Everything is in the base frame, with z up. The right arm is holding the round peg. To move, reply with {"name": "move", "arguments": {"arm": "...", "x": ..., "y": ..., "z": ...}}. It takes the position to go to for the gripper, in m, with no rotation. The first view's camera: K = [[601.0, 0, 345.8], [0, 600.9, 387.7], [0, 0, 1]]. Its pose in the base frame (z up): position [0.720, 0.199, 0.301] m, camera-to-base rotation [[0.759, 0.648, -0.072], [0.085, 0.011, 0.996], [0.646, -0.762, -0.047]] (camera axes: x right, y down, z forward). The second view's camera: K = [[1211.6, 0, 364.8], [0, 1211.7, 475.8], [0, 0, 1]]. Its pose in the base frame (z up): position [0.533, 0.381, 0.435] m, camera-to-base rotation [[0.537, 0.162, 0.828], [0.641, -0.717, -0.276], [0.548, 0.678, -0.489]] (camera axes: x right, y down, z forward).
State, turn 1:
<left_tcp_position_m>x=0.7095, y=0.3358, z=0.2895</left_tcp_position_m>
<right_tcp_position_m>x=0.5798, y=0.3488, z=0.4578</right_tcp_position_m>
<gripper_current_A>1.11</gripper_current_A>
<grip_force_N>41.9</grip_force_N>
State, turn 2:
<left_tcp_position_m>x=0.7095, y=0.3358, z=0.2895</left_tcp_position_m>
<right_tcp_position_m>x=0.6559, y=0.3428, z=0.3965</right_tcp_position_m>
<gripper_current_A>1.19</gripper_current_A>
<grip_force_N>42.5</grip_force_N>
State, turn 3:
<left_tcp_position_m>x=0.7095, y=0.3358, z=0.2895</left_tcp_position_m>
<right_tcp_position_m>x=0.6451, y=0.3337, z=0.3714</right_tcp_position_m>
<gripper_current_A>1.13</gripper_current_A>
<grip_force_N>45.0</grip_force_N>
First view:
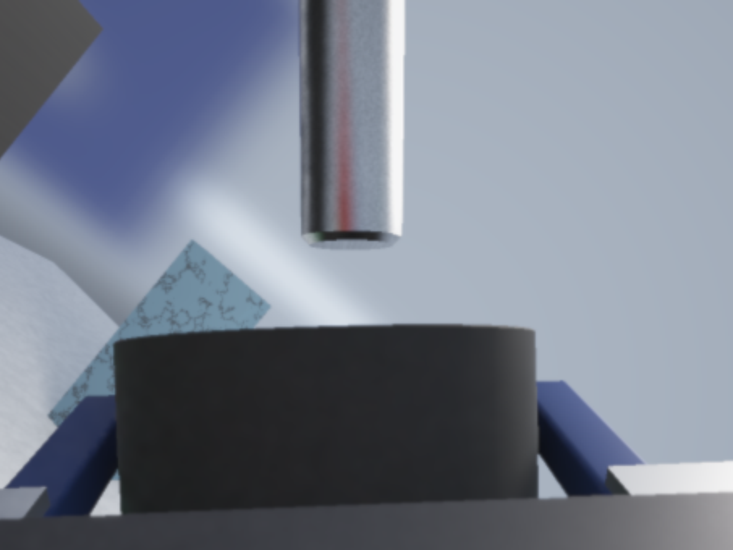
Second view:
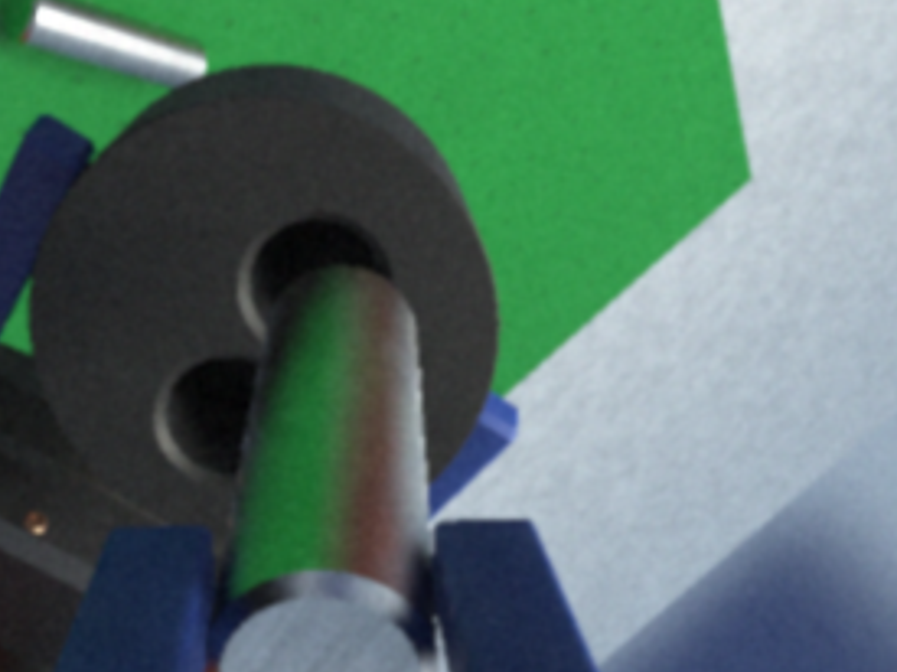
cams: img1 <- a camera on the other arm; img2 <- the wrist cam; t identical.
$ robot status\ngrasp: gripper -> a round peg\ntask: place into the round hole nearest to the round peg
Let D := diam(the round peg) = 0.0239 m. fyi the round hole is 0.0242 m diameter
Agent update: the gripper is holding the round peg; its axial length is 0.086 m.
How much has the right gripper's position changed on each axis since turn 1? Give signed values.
x=0.0653, y=-0.0151, z=-0.0864

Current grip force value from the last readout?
45.0 N

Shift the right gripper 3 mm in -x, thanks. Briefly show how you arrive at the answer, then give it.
Now at x=0.6451, y=0.3337, z=0.3714
Move by x=-0.0030, y=0.0000, z=0.0000
x: 0.6451 - 0.0030 = 0.6421
y: 0.3337 + 0.0000 = 0.3337
z: 0.3714 + 0.0000 = 0.3714
=> {"name": "move", "arguments": {"arm": "right", "x": 0.6421, "y": 0.3337, "z": 0.3714}}
